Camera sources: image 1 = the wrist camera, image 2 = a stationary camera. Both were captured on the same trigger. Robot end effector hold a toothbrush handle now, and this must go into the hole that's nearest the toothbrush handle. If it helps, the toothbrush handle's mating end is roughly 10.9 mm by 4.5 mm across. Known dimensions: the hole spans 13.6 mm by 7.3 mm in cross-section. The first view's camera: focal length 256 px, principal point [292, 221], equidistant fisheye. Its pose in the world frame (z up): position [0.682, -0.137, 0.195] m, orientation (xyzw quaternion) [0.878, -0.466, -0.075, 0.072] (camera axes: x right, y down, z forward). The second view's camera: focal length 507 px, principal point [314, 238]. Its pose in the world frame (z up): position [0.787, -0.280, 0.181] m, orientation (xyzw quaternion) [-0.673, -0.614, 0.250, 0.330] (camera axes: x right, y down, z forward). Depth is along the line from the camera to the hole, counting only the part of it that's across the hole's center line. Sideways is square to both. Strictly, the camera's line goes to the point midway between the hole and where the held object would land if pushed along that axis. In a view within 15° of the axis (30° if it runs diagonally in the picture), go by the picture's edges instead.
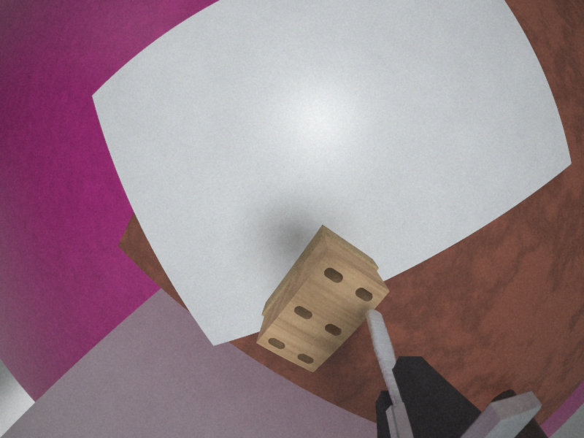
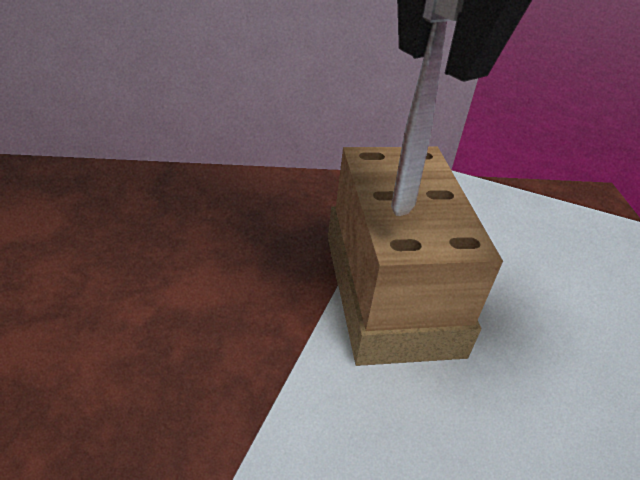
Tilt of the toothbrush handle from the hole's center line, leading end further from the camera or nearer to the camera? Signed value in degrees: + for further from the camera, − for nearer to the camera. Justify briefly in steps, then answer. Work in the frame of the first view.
Leading end at [372, 311]
50 mm back along its center line: [389, 368]
If it were straight, that would be at [393, 364]
The difference has a component of 2.3 px further from the camera
At about 1.36 px/mm, that's 2.3 / 1.36 = 1.7 mm
Its tail end leans asin(1.7 / 50) = 2° that way, so its leading end points nearer to the camera
Final answer: -2
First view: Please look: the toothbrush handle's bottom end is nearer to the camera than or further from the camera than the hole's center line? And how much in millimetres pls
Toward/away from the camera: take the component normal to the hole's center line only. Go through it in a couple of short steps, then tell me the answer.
The first view: leading end at [372, 311], hole at [364, 294]
The second view: leading end at [401, 213], hole at [405, 245]
Let g be the gap along the axis, d the offset away from the first view's camera, and s the offset to the right in the first view
s ≈ 0.8 mm
In the first view it looks 11.9 mm out along the axis: 0.5 g + 0.86 d = 11.9
In the second view it looks 12.0 mm out along the axis: 0.76 g + 0.07 d - 0.64 s = 12.0
Solving: g = 16.0 mm, d = 4.5 mm
Final answer: further, 4.5 mm
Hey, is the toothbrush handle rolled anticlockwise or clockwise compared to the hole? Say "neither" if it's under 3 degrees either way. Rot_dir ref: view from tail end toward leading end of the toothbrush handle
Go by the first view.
anticlockwise
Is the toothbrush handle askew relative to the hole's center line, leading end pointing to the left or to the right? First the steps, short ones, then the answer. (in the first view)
Leading end at [372, 311]
50 mm back along its center line: [389, 368]
If it were straight, that would be at [393, 364]
The difference has a component of 5.8 px to the left
At about 2.16 px/mm, that's 5.8 / 2.16 = 2.7 mm
Its tail end leans asin(2.7 / 50) = 3° that way, so its leading end points to the right
Final answer: right
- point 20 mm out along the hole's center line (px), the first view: [370, 309]
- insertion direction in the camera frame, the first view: [0.06, -0.20, 0.98]
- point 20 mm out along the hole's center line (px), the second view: [415, 207]
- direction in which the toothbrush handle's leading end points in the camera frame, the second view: [-0.06, 0.79, 0.61]
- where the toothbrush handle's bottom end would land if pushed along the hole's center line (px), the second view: [394, 242]
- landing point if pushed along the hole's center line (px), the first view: [367, 299]
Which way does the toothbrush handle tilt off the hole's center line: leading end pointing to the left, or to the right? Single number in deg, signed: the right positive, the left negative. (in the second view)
2
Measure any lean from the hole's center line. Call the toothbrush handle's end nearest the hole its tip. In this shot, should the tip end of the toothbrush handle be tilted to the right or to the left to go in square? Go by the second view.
It should be tilted to the left.
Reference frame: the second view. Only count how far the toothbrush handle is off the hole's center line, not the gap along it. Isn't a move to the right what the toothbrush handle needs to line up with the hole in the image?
Yes
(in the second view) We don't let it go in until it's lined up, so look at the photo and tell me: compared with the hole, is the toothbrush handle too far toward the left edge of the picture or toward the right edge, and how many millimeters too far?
Toward the left edge, 4.6 mm
